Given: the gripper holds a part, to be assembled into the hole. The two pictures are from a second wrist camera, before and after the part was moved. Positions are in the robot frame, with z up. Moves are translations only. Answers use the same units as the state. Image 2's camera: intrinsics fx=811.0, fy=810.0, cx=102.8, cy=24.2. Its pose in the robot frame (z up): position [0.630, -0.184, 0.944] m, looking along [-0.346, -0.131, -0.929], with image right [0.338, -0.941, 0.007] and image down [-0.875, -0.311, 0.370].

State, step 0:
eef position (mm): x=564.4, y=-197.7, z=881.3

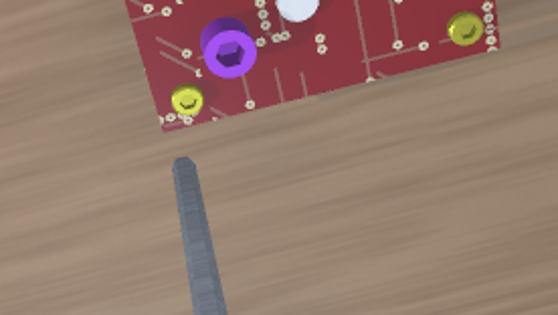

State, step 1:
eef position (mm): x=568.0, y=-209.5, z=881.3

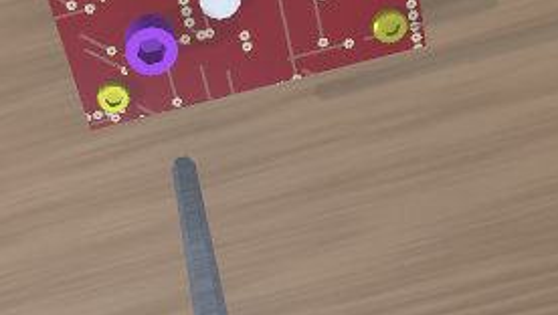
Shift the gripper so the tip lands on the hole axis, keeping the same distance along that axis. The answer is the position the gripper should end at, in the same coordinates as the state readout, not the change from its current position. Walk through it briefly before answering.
Now at x=568.0, y=-209.5, z=881.3
Move by x=17.1, y=12.1, z=0.0
x: 568.0 + 17.1 = 585.1
y: -209.5 + 12.1 = -197.4
z: 881.3 + 0.0 = 881.3
So: x=585.1, y=-197.4, z=881.3
